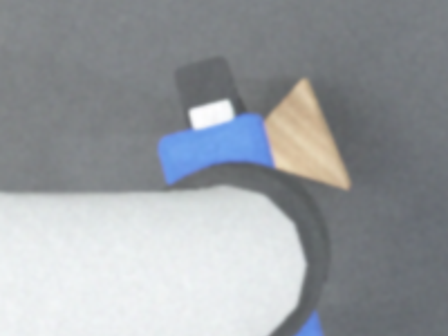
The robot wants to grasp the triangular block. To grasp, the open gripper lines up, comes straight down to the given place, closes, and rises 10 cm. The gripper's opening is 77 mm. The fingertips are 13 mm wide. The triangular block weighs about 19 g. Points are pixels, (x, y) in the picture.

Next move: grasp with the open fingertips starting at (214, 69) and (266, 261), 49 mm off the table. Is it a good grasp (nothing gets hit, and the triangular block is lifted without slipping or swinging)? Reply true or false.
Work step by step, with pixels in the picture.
Way in: clear.
Between the pads: nothing. They close 12 mm short of it.
Answer: false
